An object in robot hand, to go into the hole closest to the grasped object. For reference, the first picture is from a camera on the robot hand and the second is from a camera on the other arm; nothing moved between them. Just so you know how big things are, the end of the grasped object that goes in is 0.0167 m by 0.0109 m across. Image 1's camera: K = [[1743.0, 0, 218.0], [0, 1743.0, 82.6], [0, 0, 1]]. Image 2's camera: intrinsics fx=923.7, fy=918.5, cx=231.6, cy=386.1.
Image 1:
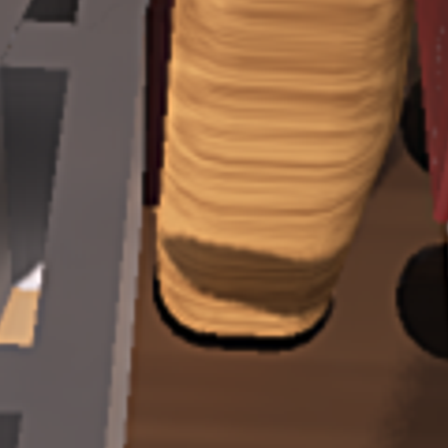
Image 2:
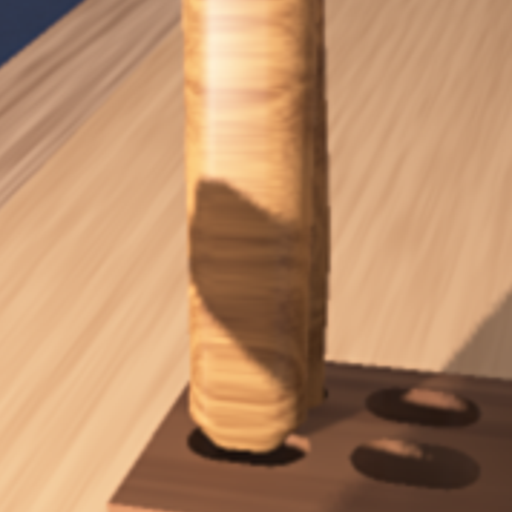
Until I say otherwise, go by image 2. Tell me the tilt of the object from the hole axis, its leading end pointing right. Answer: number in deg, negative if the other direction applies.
0
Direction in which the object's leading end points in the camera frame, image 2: [0.00, 0.94, 0.35]
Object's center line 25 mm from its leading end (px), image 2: [248, 272]
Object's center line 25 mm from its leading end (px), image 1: [255, 221]
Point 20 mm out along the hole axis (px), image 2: [249, 315]
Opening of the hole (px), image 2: [247, 442]
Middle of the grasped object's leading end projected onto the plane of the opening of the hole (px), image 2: [248, 442]
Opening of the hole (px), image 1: [244, 288]
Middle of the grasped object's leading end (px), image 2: [248, 440]
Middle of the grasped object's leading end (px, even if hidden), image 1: [245, 287]
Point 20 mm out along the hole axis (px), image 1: [257, 259]
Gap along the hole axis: 0.5 mm
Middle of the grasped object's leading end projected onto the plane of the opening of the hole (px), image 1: [244, 288]

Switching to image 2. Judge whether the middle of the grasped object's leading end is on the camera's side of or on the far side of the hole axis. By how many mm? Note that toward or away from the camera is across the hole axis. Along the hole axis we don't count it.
0.0 mm

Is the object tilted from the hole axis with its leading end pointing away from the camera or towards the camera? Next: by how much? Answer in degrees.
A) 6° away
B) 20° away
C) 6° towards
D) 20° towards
C

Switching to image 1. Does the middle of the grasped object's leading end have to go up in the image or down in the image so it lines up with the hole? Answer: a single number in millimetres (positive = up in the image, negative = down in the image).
0.0

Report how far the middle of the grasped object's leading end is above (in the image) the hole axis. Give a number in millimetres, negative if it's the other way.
0.0

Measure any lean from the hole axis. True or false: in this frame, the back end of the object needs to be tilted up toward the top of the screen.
False

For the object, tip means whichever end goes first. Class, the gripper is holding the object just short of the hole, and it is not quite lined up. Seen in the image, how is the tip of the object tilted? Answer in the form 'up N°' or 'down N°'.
down 6°
